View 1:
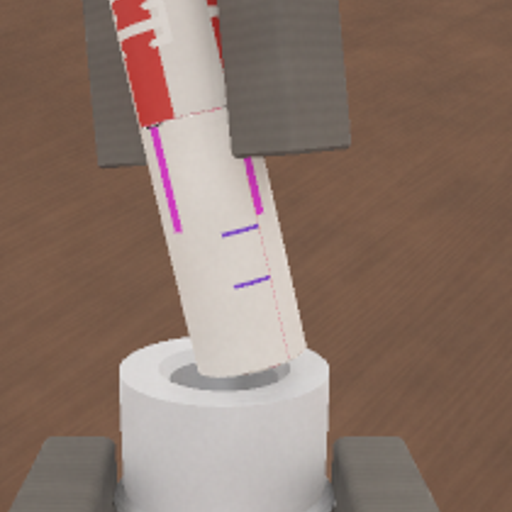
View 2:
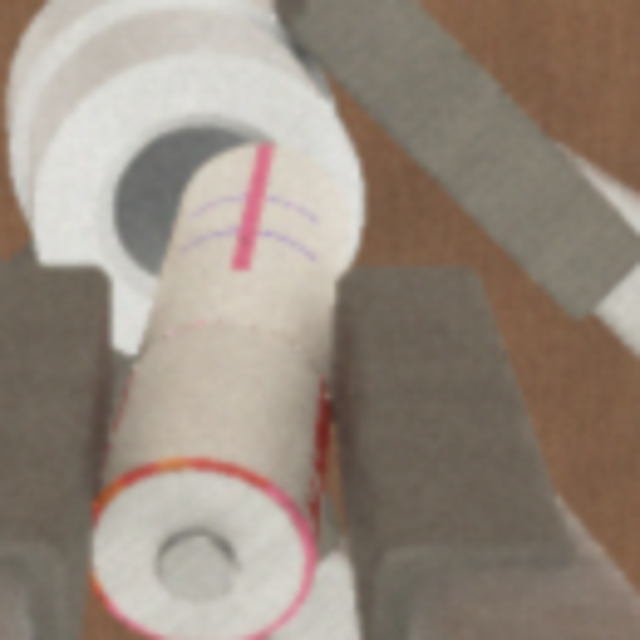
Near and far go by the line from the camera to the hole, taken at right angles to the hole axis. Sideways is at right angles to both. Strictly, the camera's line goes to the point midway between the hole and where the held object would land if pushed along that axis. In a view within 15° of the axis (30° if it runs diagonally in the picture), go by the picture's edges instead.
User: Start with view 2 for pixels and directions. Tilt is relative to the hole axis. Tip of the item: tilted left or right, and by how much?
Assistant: Right by 14°
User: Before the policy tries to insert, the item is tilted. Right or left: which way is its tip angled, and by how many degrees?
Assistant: Right, 14 degrees
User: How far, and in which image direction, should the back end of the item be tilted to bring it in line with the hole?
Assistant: 14° to the right
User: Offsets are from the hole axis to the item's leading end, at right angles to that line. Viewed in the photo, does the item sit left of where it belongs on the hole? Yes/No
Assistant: No
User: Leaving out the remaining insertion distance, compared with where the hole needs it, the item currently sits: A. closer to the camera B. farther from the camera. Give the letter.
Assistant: B
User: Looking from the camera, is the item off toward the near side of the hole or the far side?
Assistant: Far side
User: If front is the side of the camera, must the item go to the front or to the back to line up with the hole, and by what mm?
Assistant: To the front, 2.1 mm.
